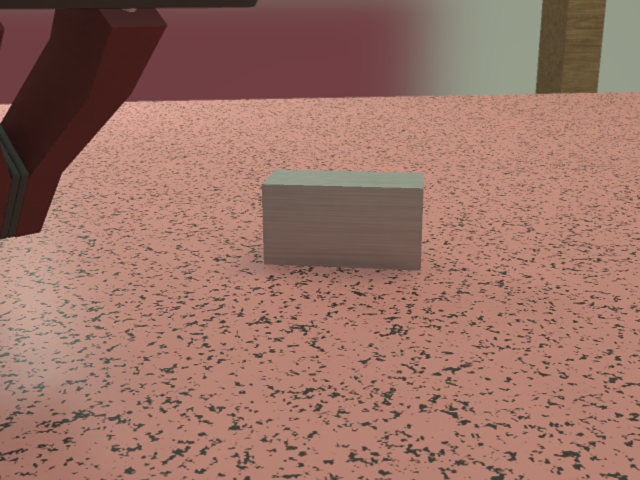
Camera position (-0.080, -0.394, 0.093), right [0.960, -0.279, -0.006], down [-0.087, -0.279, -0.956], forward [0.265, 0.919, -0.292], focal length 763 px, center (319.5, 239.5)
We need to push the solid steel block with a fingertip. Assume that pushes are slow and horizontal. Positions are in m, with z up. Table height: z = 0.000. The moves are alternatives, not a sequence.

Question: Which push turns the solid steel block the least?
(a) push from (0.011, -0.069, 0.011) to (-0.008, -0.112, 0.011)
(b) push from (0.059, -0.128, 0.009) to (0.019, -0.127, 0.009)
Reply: (b)
